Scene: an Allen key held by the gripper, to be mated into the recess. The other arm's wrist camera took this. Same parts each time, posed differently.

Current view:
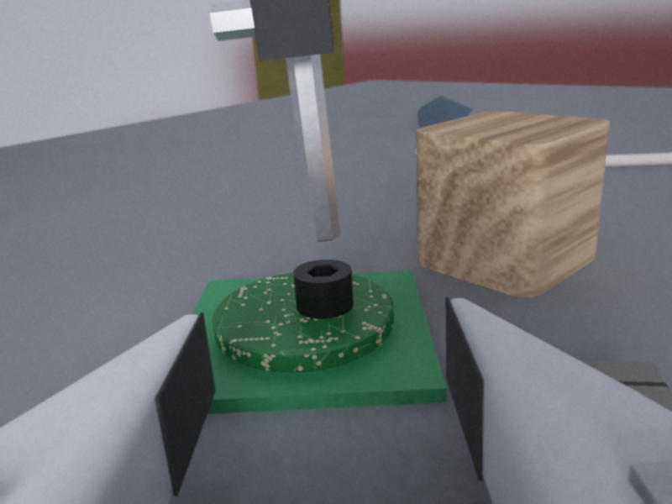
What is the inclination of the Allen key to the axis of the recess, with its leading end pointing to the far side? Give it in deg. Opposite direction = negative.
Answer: 0
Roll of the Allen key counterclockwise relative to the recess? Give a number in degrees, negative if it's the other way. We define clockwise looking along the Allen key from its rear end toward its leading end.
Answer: 0
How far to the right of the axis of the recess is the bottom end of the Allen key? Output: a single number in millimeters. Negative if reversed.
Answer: 1
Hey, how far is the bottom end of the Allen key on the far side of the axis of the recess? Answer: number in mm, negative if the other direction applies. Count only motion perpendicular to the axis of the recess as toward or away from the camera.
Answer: -3
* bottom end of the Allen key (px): (325, 237)
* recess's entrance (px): (322, 270)
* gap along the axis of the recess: 10 mm

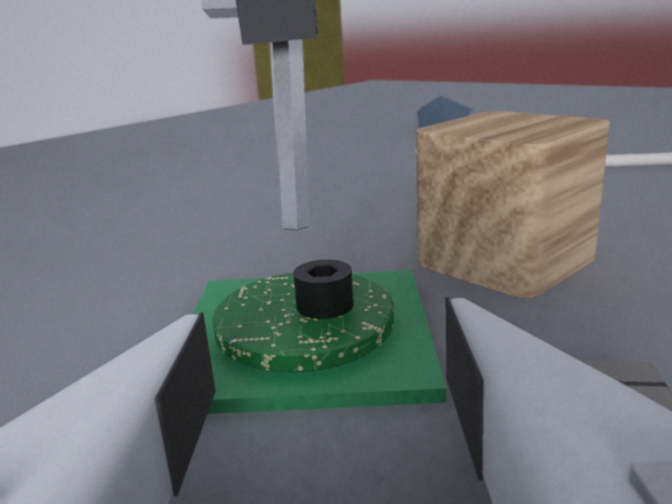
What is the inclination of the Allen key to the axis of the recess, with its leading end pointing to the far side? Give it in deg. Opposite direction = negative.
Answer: -1
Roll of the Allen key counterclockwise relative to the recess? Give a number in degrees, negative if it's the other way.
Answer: -17
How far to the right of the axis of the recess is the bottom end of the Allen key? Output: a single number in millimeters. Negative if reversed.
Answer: -6
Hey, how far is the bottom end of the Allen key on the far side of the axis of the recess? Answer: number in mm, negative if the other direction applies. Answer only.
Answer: -3
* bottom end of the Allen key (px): (295, 226)
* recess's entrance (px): (322, 270)
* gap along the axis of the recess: 13 mm

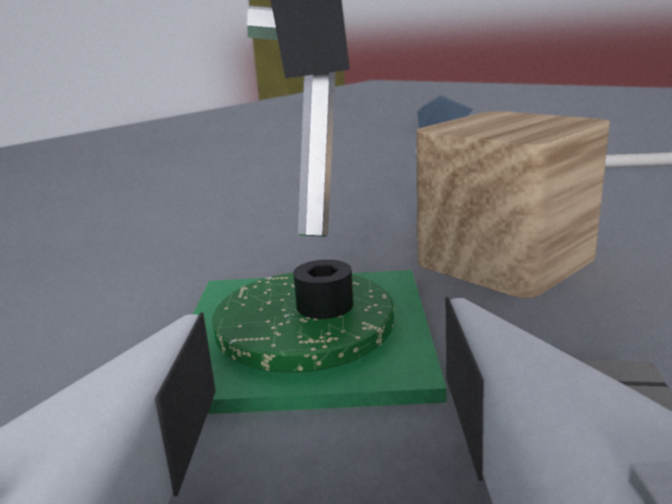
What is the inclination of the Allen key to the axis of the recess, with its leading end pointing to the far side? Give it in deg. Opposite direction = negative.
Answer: -20
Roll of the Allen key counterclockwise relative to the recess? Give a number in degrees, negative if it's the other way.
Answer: 7
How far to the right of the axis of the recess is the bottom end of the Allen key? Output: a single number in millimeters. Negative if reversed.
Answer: -2
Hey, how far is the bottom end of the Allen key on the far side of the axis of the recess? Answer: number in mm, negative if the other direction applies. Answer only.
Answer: -1
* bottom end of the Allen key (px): (312, 236)
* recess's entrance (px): (322, 270)
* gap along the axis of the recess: 10 mm

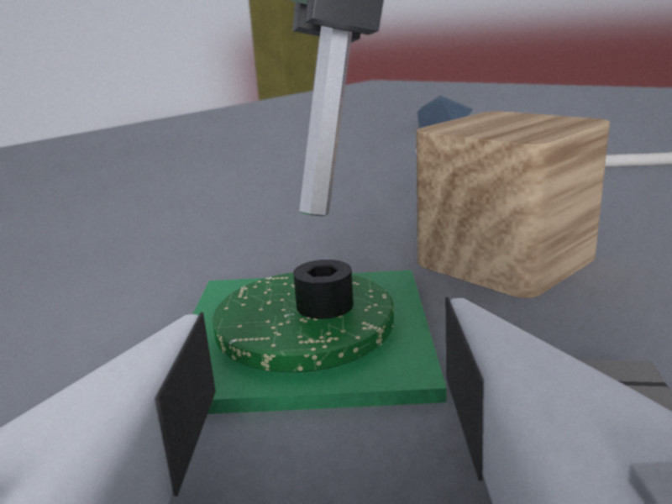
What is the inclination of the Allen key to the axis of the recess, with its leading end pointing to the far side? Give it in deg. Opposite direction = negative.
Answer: -11
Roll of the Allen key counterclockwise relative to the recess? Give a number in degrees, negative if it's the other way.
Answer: 16
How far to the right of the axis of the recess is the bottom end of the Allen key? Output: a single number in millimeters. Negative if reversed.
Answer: -1
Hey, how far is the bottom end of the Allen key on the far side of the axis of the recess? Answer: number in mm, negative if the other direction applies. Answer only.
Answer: -2
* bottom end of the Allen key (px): (314, 214)
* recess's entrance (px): (322, 270)
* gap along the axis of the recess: 15 mm

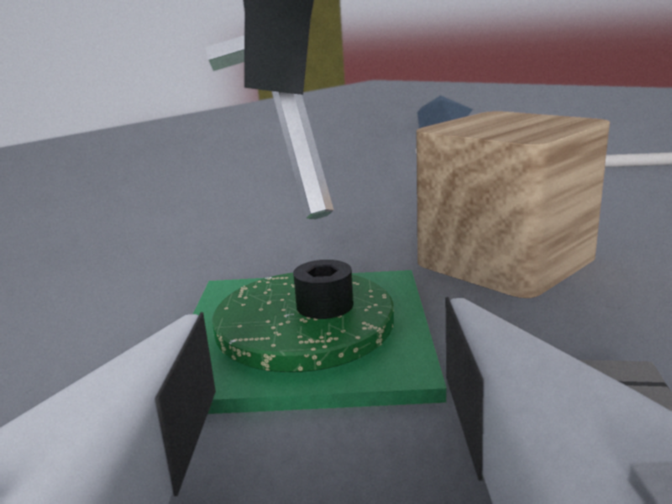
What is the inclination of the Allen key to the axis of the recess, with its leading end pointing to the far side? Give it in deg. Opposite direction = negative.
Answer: -32
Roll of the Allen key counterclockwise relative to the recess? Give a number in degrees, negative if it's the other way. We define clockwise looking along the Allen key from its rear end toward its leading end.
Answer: 0
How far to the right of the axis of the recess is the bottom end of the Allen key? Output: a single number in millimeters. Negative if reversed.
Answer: 0
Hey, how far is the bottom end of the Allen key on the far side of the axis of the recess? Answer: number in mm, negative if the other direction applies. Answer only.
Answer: 7
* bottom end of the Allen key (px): (320, 215)
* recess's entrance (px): (322, 270)
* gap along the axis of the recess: 12 mm

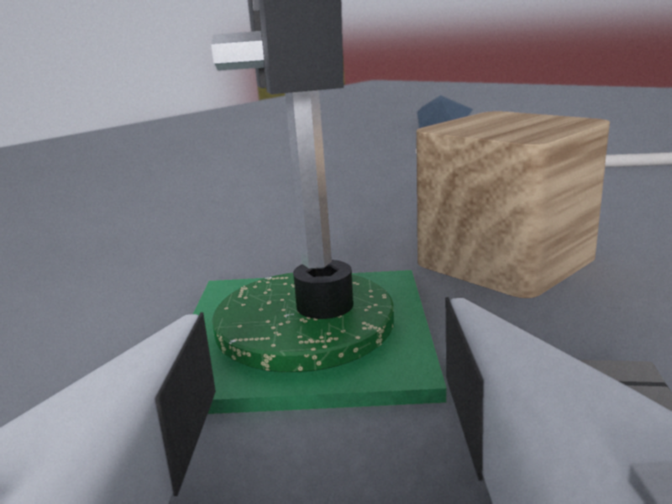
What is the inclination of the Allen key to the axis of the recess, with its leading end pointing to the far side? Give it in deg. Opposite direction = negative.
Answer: 1
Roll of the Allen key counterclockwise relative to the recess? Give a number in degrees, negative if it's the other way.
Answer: 1
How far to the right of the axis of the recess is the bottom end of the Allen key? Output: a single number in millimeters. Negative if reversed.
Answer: -1
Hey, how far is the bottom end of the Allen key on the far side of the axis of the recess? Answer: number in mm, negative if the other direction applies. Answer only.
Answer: -4
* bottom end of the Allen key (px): (316, 264)
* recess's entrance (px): (322, 270)
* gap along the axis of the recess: 3 mm

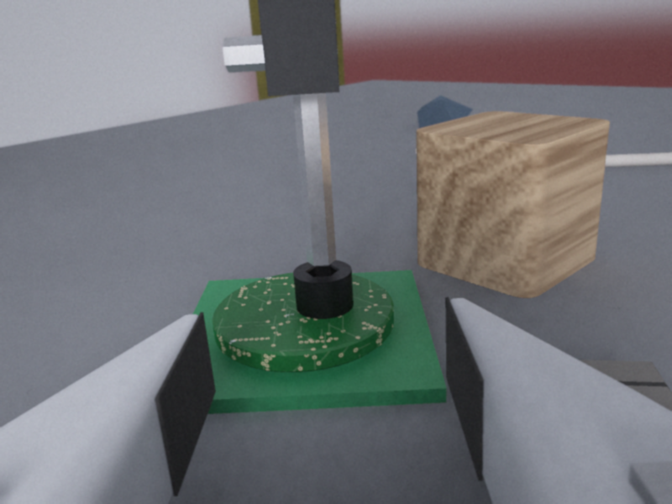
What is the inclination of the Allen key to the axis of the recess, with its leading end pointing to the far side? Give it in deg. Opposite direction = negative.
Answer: 0
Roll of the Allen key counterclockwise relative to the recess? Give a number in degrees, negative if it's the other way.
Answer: 0
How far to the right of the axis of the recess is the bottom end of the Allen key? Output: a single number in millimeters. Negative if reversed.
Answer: 0
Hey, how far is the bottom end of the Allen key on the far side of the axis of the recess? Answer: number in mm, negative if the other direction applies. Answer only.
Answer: 0
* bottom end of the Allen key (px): (321, 262)
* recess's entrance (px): (322, 270)
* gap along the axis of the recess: 2 mm

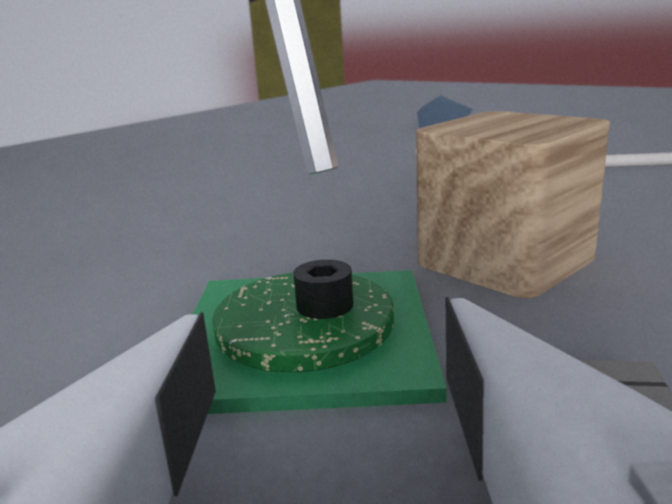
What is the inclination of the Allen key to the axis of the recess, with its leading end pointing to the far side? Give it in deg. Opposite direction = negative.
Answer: -11
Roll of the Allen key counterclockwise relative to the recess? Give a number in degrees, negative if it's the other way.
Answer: 9
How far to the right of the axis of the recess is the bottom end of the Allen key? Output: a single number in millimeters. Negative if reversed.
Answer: 2
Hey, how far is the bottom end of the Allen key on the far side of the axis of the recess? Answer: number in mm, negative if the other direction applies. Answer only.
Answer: -3
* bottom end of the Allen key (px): (323, 171)
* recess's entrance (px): (322, 270)
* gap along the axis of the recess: 26 mm
